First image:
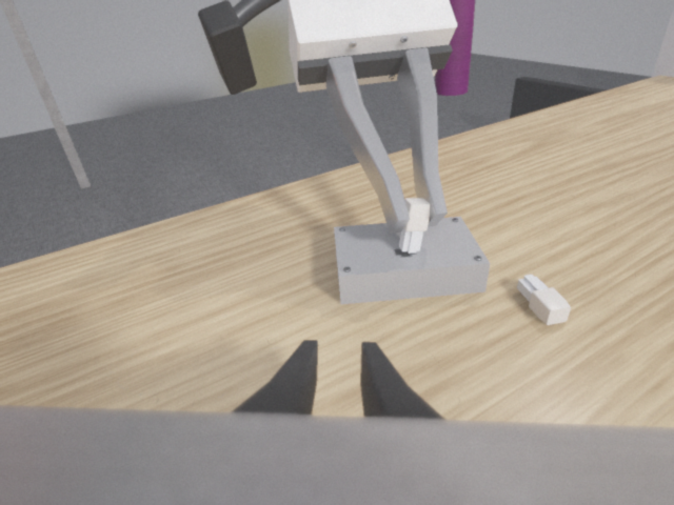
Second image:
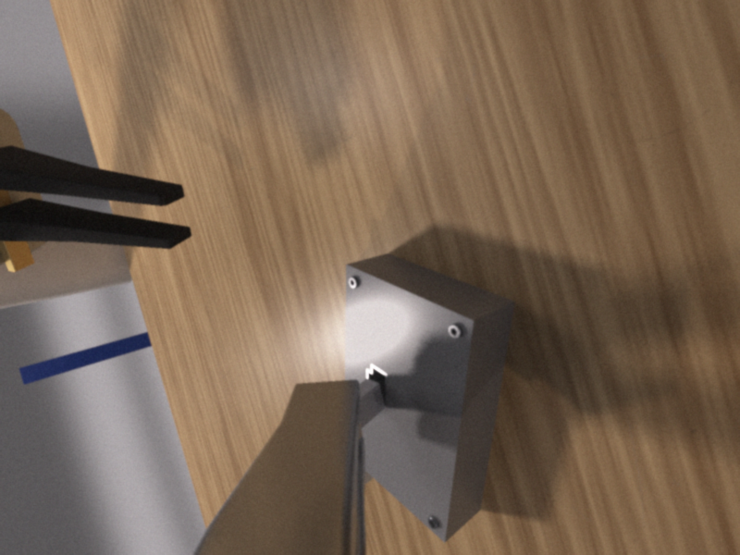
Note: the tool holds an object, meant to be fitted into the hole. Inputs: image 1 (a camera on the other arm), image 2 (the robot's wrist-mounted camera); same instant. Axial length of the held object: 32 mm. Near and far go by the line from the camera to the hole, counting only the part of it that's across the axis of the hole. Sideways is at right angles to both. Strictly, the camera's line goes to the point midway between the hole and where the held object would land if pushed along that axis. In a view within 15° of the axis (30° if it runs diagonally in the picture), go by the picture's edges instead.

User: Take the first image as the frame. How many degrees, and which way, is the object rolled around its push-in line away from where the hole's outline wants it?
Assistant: 9° counterclockwise.
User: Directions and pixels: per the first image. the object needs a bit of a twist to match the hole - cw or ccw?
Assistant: cw
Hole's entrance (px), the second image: (378, 384)
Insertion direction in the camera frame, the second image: [0.75, -0.22, 0.62]
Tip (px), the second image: (376, 392)
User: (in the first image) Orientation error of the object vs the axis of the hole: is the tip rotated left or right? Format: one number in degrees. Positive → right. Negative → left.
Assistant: -7
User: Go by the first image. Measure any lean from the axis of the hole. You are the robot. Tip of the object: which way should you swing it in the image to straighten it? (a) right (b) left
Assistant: a
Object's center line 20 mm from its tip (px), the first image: (414, 220)
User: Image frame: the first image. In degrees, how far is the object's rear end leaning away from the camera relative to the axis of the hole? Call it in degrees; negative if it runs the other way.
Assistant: 7
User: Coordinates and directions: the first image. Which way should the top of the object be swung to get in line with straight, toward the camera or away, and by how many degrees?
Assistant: Toward the camera, 7°
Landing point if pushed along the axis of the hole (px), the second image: (378, 391)
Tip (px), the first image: (409, 249)
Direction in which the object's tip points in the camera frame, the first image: [-0.08, 0.89, 0.46]
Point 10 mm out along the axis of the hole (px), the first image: (404, 238)
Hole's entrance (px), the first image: (404, 251)
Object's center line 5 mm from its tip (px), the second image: (367, 400)
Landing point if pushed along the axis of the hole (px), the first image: (409, 250)
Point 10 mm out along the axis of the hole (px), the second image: (358, 394)
